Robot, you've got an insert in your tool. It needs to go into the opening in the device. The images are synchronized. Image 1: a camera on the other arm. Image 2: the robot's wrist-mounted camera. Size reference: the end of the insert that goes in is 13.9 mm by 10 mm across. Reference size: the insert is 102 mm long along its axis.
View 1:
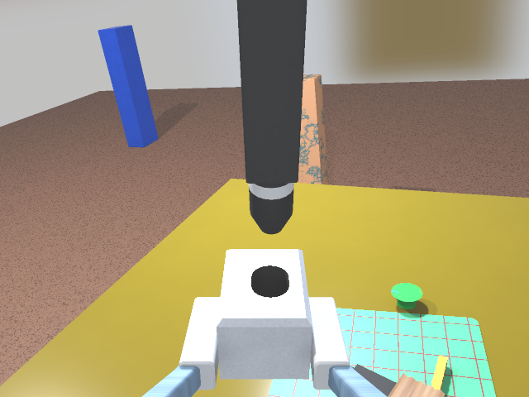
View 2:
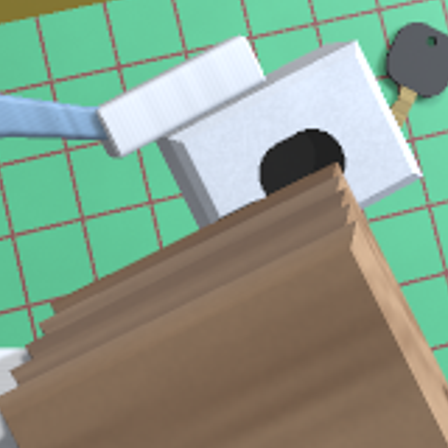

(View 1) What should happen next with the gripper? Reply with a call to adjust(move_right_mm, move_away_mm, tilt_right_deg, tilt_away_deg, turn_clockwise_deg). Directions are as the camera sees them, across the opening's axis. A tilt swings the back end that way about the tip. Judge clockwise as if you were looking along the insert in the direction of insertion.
adjust(-0.2, 16.6, 0, 13, 0)

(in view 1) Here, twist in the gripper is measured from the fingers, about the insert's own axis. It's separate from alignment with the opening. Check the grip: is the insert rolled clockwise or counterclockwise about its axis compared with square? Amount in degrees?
counterclockwise, 27 degrees
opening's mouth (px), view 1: (270, 280)
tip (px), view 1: (271, 222)
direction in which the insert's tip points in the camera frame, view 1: [0.01, 0.75, 0.66]
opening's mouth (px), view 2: (302, 168)
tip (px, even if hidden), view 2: (253, 231)
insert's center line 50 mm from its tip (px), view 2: (251, 313)
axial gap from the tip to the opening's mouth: 30.9 mm
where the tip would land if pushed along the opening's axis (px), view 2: (216, 213)
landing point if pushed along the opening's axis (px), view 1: (270, 318)

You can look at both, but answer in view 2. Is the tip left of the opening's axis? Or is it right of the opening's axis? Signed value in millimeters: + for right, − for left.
-14.8

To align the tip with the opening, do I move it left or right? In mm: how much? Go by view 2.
right, 14.8 mm

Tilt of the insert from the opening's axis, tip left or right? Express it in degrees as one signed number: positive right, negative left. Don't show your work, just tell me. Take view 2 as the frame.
+12

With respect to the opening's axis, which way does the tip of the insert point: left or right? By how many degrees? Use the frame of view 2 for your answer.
right, 12 degrees
